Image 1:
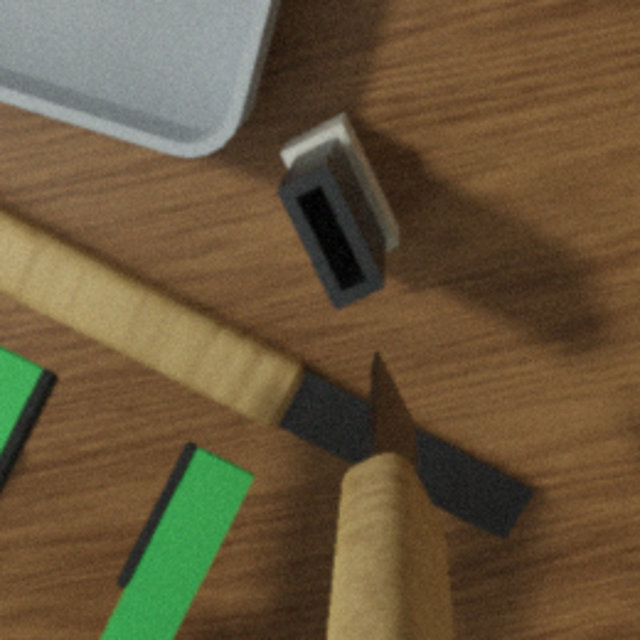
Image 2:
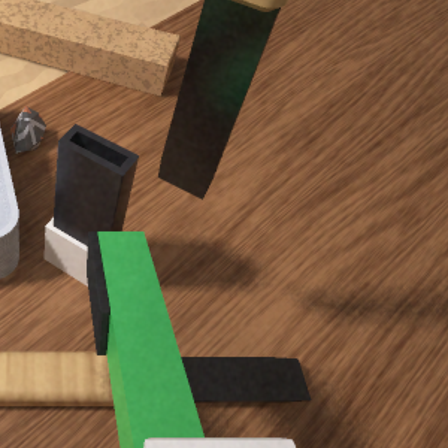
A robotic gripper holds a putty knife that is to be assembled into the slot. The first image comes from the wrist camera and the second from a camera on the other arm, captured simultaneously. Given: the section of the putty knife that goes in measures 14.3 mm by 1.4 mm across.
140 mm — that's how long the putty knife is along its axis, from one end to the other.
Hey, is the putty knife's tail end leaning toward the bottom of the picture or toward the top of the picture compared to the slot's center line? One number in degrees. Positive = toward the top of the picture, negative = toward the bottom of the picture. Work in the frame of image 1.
0
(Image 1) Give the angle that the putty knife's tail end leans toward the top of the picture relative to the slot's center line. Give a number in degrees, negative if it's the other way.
0
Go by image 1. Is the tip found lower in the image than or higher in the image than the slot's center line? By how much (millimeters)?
24.8 mm lower
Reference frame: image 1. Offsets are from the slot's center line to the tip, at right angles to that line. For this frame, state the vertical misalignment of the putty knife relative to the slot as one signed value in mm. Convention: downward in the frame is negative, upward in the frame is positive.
-24.8 mm
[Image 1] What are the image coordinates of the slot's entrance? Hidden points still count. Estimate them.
(331, 239)
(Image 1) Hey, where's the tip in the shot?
(393, 385)
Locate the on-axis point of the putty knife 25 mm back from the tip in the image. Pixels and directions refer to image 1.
(393, 429)
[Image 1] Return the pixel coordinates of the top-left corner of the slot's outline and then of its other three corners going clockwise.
(295, 197), (320, 184), (367, 280), (341, 292)
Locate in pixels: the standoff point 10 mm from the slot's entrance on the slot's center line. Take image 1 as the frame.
(329, 250)
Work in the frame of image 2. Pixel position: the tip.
(180, 187)
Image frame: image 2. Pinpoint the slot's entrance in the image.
(98, 148)
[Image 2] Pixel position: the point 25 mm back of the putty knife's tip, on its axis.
(202, 122)
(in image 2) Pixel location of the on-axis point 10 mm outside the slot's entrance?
(101, 124)
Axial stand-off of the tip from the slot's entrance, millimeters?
2.6 mm
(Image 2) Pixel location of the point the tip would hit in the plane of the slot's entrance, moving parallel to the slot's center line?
(178, 193)
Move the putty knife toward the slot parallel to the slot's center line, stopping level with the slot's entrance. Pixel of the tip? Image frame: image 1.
(393, 381)
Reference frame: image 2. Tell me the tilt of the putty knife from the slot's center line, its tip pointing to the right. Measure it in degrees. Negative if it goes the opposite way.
0
